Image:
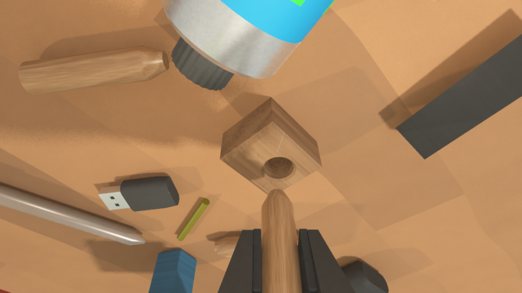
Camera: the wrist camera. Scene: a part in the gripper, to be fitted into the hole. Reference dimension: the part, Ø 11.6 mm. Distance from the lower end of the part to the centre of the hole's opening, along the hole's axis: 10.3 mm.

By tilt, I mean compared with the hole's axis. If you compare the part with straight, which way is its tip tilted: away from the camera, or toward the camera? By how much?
Away from the camera, 4 degrees

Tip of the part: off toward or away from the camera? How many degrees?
Away, 4°

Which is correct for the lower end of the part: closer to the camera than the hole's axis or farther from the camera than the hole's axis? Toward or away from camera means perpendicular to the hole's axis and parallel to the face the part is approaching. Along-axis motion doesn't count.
farther

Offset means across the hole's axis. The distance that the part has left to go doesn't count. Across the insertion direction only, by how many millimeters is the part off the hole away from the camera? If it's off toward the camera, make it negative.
+2.8 mm

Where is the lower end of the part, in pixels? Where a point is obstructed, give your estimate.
(276, 194)

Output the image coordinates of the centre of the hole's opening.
(278, 169)

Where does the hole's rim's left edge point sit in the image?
(263, 170)

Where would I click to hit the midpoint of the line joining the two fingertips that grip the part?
(279, 247)

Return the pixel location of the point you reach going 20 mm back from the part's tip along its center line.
(279, 238)

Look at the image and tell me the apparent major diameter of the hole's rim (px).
31

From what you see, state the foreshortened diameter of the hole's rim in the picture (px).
22

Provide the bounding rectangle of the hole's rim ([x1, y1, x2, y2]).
[263, 158, 293, 180]

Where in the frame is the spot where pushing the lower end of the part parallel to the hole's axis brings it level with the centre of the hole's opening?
(275, 175)

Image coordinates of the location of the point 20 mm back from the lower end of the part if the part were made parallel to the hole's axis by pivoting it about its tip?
(279, 241)
